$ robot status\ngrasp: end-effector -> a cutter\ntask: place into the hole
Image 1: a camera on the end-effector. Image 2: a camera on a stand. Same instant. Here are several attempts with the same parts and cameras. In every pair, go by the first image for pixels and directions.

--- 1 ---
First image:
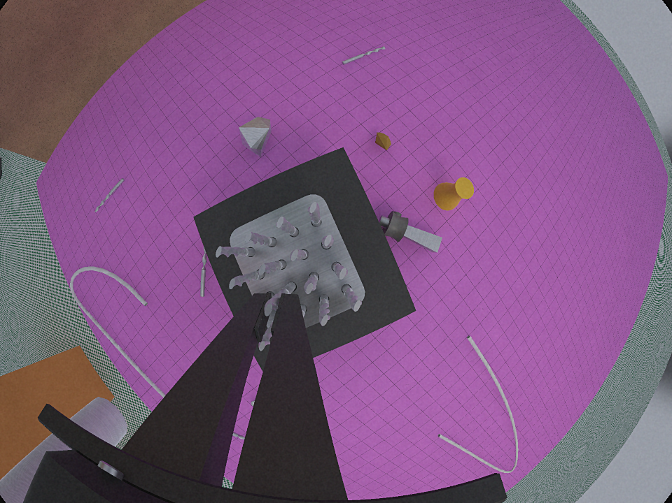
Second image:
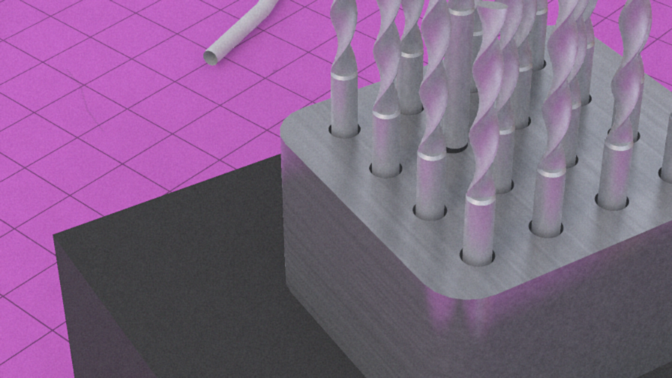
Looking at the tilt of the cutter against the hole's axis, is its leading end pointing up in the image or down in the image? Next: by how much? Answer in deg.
0 deg
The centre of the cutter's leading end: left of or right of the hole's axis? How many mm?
0.0 mm
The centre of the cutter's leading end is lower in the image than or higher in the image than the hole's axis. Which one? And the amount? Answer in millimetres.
higher, 0.4 mm
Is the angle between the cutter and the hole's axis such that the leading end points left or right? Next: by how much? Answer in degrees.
0 deg
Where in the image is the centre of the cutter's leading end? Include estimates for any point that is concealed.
(291,286)

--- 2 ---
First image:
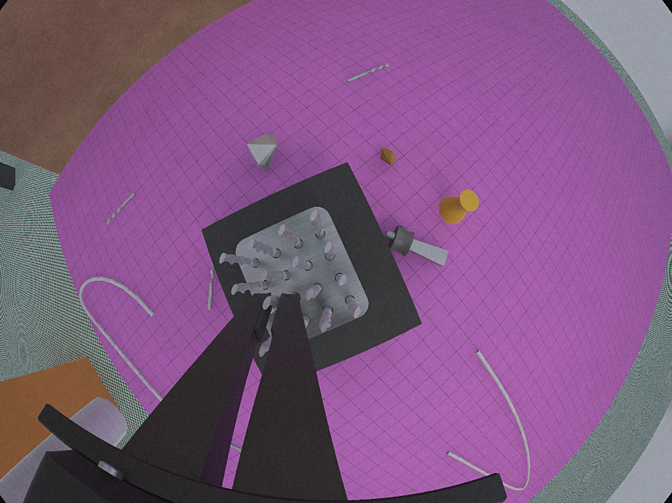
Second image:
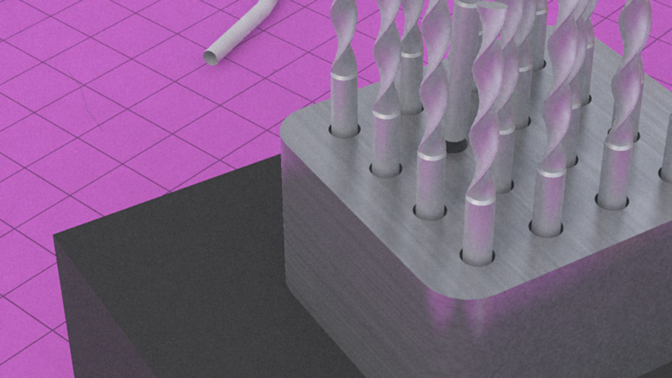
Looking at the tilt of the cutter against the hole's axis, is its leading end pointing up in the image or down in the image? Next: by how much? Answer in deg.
down, 4 deg
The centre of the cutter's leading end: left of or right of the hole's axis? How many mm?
left, 0.1 mm
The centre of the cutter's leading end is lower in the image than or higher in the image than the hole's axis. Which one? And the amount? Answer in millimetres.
higher, 0.1 mm
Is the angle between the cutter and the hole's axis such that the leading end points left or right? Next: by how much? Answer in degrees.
0 deg
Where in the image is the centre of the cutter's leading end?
(295,297)

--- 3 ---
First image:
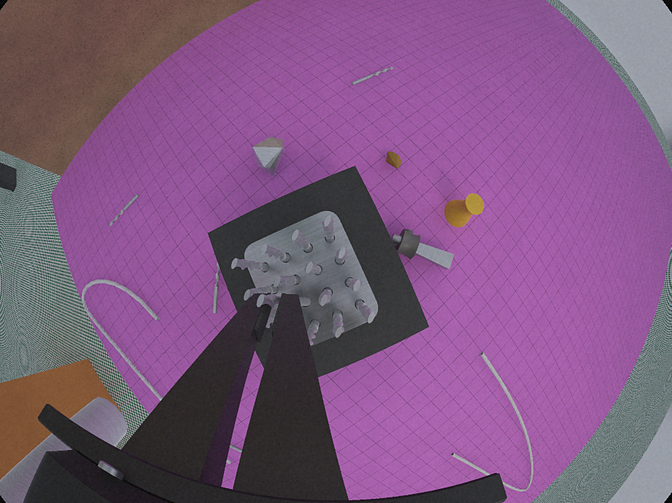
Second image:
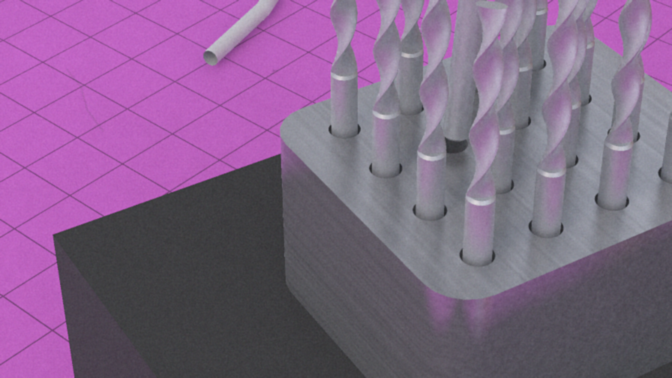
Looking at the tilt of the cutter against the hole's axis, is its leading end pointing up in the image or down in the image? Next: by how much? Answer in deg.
down, 6 deg
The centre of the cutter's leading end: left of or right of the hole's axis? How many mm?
right, 1.0 mm
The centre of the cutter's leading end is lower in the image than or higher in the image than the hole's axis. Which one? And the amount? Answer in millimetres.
higher, 0.4 mm
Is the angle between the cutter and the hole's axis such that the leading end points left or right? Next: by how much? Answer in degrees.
right, 8 deg
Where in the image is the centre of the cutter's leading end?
(306,301)
